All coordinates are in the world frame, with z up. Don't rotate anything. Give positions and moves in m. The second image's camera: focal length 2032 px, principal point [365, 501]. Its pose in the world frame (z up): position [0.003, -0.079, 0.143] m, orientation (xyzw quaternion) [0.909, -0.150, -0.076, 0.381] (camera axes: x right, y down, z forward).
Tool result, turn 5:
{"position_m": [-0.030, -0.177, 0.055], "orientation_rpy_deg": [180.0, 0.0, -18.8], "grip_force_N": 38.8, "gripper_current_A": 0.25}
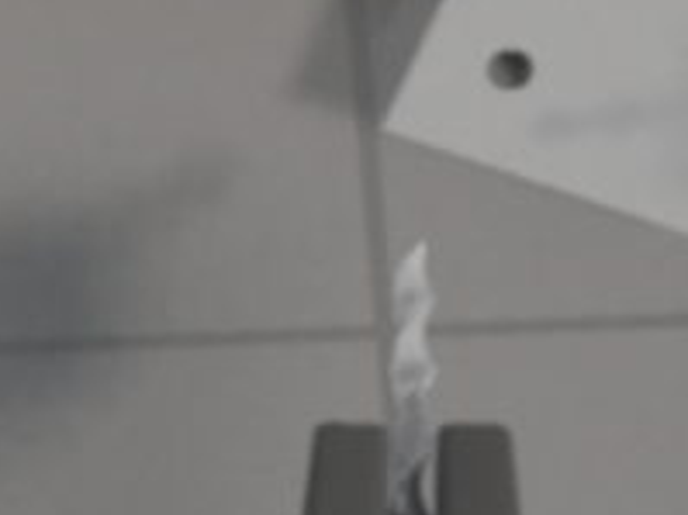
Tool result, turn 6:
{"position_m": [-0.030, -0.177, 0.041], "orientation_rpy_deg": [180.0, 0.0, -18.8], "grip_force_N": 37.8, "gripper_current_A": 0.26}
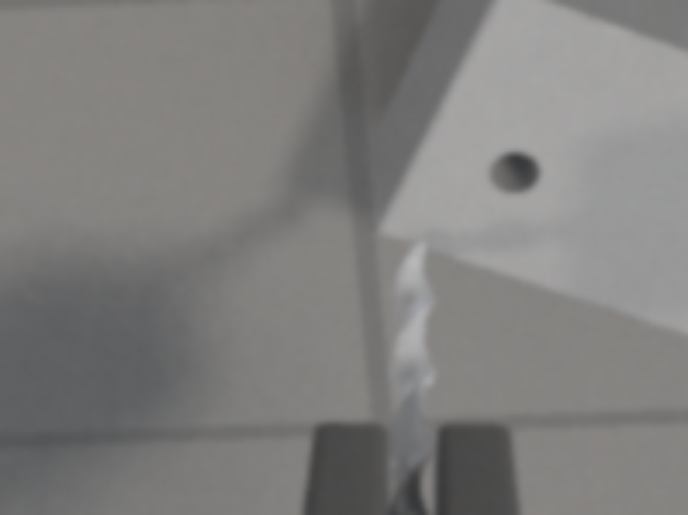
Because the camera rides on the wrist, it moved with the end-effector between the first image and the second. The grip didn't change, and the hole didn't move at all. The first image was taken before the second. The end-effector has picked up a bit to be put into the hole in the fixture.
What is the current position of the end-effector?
[-0.030, -0.177, 0.041]
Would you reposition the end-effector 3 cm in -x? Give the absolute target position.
[-0.060, -0.177, 0.041]
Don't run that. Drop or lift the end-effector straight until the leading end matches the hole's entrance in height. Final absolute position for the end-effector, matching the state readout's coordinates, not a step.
[-0.030, -0.177, 0.040]
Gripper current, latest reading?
0.26 A
